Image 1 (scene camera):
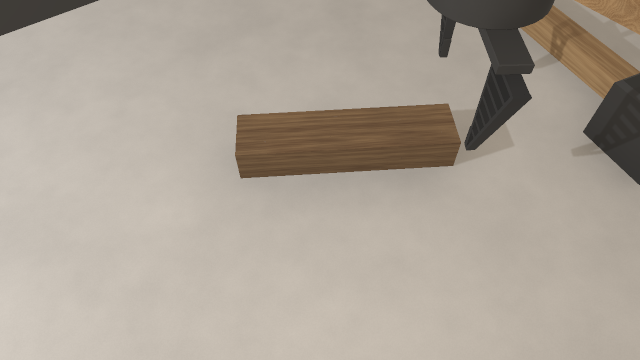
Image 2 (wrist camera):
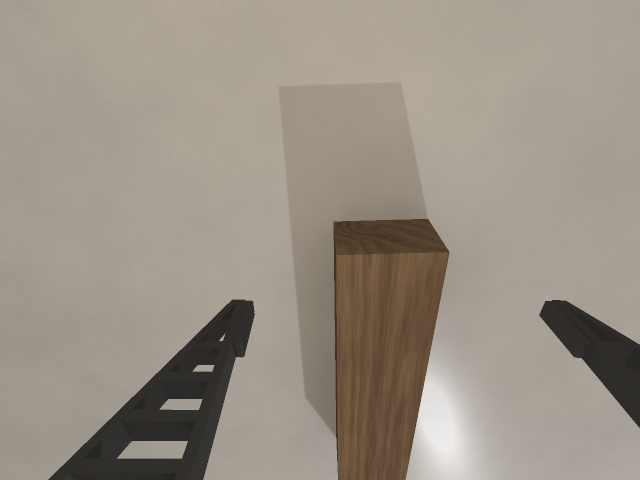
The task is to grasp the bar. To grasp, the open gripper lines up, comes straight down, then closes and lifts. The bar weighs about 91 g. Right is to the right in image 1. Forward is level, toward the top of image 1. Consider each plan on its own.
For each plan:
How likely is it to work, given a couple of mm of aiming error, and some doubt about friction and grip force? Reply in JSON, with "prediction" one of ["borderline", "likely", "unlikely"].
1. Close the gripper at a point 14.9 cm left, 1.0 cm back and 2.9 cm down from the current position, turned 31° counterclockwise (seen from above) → {"prediction": "unlikely"}
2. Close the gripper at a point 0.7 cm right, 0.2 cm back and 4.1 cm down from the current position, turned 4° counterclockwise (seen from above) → {"prediction": "borderline"}
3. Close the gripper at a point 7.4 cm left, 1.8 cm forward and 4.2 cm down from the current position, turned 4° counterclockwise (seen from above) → {"prediction": "unlikely"}
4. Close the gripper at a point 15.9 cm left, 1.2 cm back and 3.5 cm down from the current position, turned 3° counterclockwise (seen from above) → {"prediction": "unlikely"}
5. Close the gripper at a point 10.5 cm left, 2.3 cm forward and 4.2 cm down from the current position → {"prediction": "unlikely"}
